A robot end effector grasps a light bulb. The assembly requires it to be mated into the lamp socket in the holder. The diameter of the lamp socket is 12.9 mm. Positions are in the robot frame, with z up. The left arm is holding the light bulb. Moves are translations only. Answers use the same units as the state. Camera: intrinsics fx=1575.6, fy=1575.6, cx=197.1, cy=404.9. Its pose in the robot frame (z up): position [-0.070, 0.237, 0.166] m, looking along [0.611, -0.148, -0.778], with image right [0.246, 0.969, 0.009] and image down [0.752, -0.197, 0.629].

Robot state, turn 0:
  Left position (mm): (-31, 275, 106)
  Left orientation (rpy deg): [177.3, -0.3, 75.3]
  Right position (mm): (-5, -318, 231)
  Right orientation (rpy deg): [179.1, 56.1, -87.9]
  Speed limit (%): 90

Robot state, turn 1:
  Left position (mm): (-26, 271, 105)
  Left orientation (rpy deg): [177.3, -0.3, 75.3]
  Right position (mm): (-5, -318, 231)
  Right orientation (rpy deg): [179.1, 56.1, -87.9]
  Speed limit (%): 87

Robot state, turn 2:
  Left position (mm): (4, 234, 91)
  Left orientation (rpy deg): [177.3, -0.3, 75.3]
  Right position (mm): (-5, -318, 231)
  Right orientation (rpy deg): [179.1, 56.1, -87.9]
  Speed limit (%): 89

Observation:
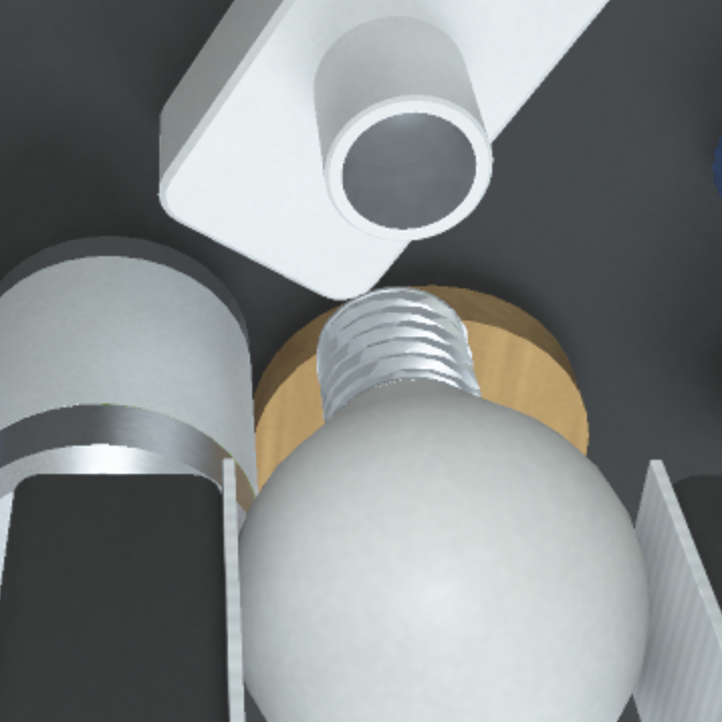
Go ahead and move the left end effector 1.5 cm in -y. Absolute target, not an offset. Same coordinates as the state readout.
(4, 219, 91)
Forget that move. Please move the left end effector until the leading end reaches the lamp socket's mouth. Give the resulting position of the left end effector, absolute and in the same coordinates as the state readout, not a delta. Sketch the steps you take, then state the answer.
Now at (4, 234, 91)
Move by (5, 4, -33)
x: 4 + 5 = 9
y: 234 + 4 = 238
z: 91 - 33 = 58
=> (9, 238, 58)
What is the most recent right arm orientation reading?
[179.1, 56.1, -87.9]
